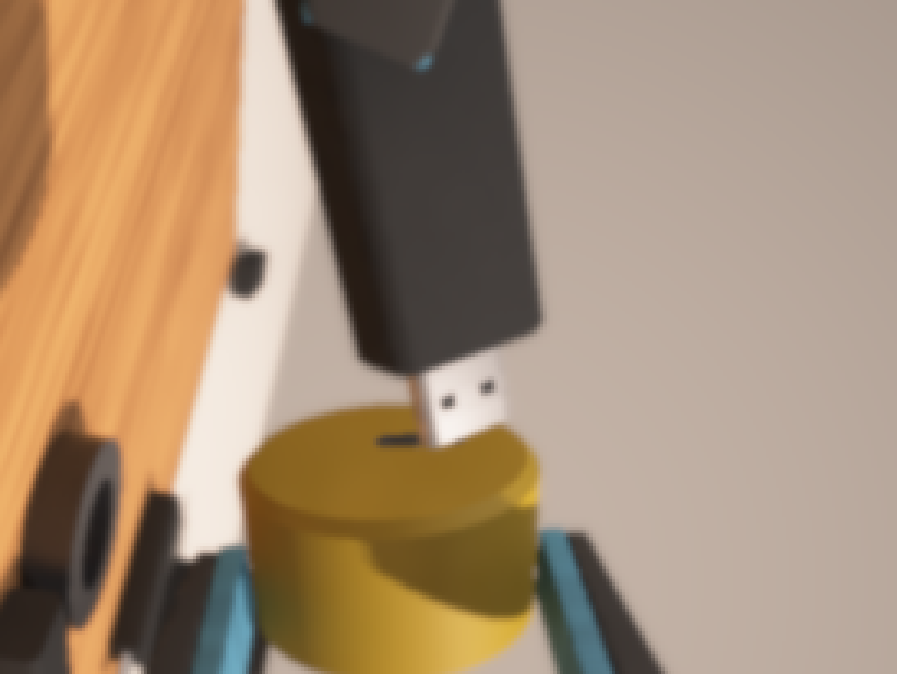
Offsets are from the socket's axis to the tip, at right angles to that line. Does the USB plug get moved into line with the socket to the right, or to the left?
left
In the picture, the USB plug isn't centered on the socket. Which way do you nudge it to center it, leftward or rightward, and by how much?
Leftward, 4 mm
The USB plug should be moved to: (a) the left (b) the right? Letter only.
a
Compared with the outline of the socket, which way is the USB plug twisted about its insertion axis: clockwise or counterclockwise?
It's twisted counterclockwise.
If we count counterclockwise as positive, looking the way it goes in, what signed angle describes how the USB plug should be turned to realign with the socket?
-26.0°
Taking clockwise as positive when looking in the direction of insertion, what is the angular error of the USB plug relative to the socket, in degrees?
-26.0°
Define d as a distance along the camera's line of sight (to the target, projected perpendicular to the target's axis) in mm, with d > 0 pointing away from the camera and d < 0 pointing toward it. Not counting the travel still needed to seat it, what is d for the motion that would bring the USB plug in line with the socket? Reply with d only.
14
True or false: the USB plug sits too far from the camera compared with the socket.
False
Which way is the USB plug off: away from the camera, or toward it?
toward
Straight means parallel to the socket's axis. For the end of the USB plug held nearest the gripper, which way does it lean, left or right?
left
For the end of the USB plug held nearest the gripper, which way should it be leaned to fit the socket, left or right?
right
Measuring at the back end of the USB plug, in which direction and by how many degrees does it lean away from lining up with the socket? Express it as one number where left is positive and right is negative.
+9.4°
